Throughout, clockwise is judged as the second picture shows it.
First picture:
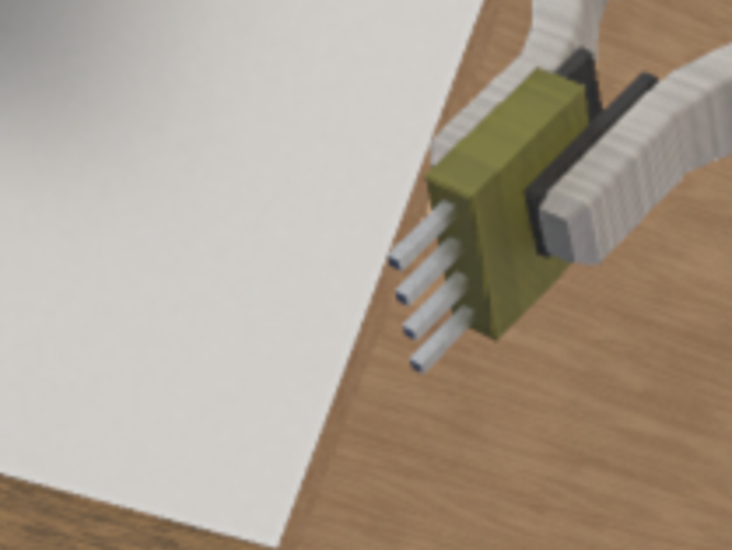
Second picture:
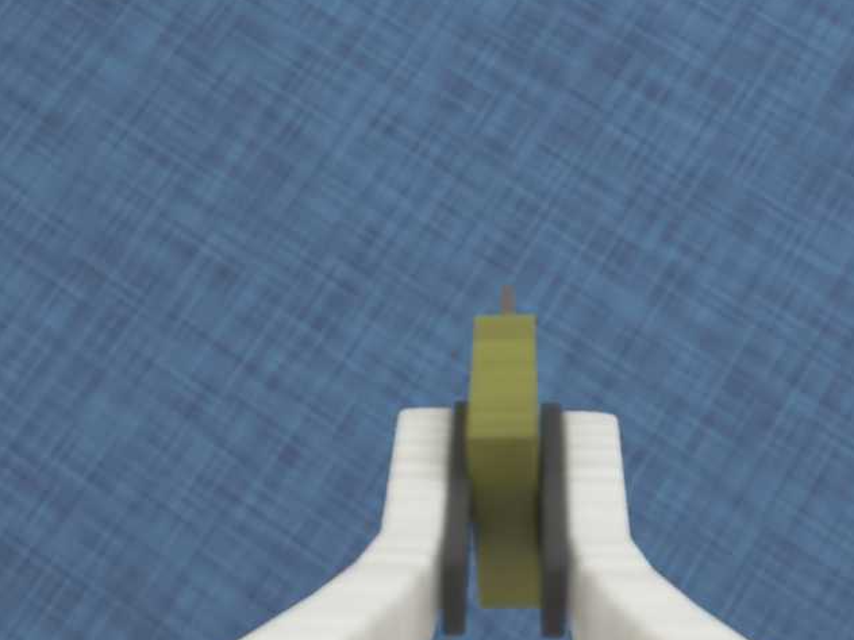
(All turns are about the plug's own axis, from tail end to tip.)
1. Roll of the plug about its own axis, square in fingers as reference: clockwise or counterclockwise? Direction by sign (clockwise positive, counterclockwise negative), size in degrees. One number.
-3.2
